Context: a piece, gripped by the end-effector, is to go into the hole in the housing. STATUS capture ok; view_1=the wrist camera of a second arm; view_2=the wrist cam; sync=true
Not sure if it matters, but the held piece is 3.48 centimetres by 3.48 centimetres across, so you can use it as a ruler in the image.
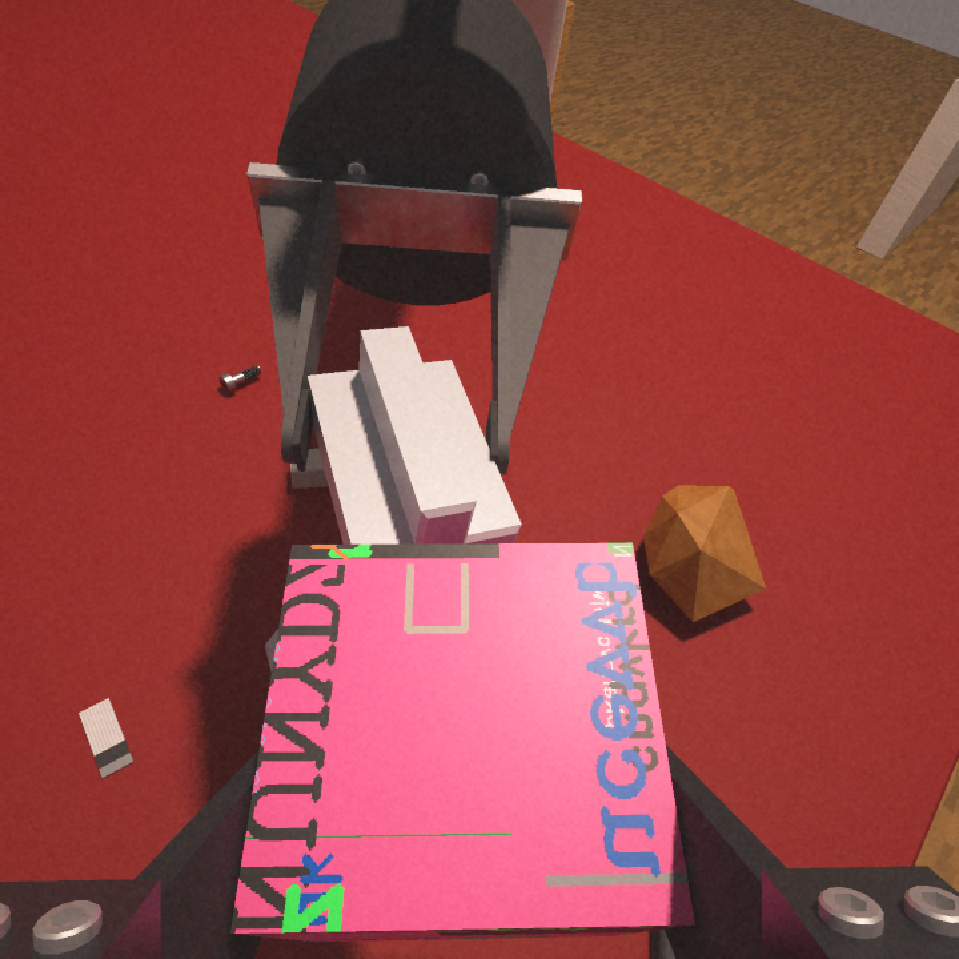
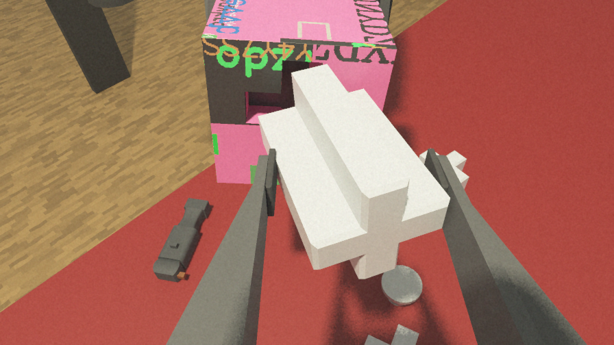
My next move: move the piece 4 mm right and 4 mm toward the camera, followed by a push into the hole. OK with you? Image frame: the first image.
Not yet. That move goes the wrong way. Tilt the piece's back end 17 degrees right, pivoting on its leading end. Roll it 9 degrees clockwise, as seen from its back end. Shift the piece 4 mm right and 4 mm away from the camera. Then slide it straight in.
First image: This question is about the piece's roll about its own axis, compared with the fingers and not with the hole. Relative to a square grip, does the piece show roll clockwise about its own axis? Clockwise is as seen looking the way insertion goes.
no
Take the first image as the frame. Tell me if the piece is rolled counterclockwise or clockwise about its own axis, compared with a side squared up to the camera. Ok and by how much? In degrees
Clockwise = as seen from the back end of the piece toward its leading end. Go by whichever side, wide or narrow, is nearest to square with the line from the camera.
counterclockwise, 16 degrees
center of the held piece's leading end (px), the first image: x=439, y=559
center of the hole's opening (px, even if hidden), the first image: x=458, y=602
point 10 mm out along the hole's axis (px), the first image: x=458, y=558
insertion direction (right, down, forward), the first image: [0.02, 0.82, -0.57]
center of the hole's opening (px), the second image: x=299, y=110
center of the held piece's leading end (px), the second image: x=311, y=114
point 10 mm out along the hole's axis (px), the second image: x=299, y=128
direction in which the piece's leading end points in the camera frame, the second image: [-0.32, -0.66, 0.68]
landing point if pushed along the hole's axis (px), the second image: x=311, y=101
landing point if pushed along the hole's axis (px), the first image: x=439, y=593
